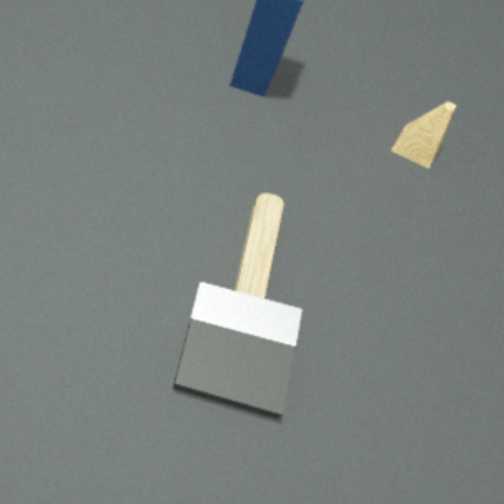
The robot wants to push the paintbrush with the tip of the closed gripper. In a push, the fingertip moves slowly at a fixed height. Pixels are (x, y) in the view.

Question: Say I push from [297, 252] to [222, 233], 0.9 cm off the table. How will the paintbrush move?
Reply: It slides, and turns counterclockwise by about 30° (seen from above).
